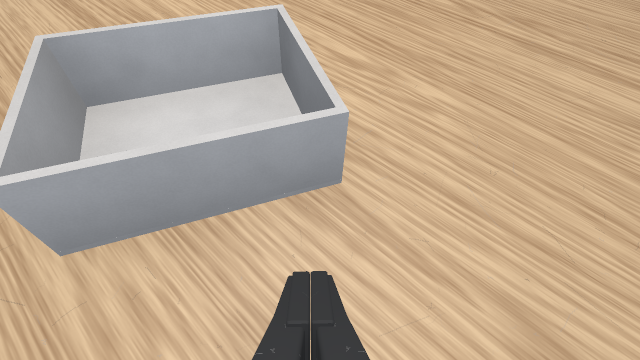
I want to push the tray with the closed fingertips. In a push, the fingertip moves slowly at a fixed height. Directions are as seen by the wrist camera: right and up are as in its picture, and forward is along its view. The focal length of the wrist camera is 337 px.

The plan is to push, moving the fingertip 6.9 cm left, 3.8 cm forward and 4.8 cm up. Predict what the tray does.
It slides, and turns clockwise by about 20° (seen from above).
